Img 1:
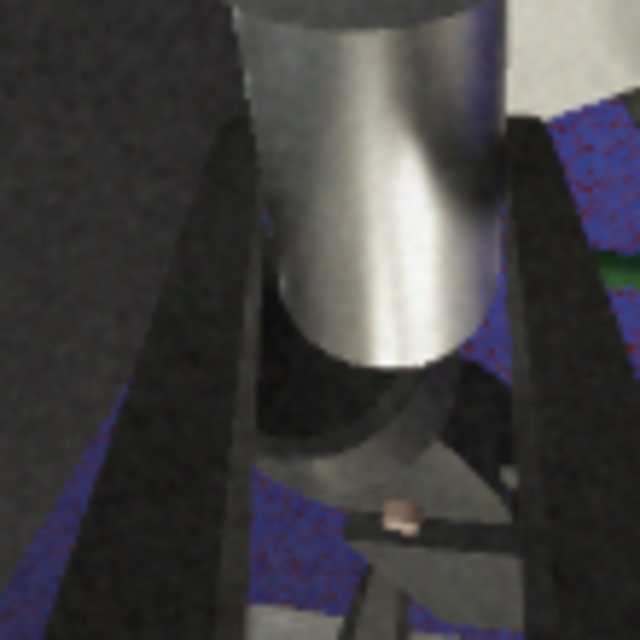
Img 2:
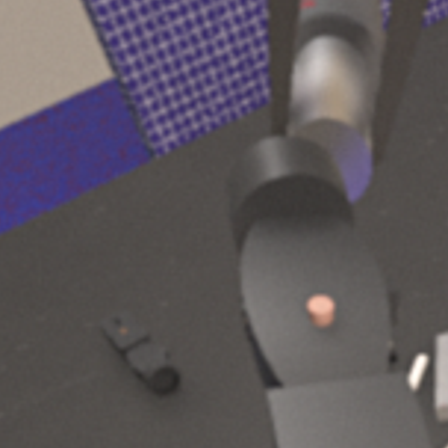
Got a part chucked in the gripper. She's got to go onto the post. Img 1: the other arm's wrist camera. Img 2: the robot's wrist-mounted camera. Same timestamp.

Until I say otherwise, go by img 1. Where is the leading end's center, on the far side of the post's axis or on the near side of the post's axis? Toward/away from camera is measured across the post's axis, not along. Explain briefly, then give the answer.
Img 1: leading end at (303, 332), post at (389, 270)
Img 2: leading end at (285, 192), post at (328, 164)
Let g be the gap along the axis, d the offset away from img 1's camera, and s the offset to the right in img 1
s ≈ -6.4 mm
In img 1 it looks 4.1 mm out along the axis: 0.52 g - 0.85 d - 0.05 s = 4.1
In img 2 it looks 4.6 mm out along the axis: 0.39 g + 0.9 d + 0.18 s = 4.6
Solving: g = 10.4 mm, d = 1.9 mm
Answer: far side

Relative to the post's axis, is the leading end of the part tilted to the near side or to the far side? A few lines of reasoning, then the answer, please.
Leading end at (303, 332)
50 mm back along its center line: (450, 499)
If it were straight, that would be at (342, 582)
The difference has a component of 63.2 px to the far side
At about 9.66 px/mm, that's 63.2 / 9.66 = 6.5 mm
Its tail end leans asin(6.5 / 50) = 7° that way, so its leading end points to the near side
Answer: near side

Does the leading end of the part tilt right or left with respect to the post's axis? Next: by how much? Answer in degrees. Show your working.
Leading end at (303, 332)
50 mm back along its center line: (450, 499)
If it were straight, that would be at (342, 582)
The difference has a component of 117.0 px right
At about 10.22 px/mm, that's 117.0 / 10.22 = 11.4 mm
Its tail end leans asin(11.4 / 50) = 13° that way, so its leading end points left
Answer: 13 deg left
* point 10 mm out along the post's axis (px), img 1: (393, 342)
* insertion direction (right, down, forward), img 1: [-0.03, -0.55, -0.83]
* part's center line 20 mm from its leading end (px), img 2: (306, 277)
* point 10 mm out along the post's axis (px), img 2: (327, 191)
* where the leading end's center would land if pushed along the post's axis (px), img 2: (288, 164)
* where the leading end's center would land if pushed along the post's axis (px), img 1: (292, 257)
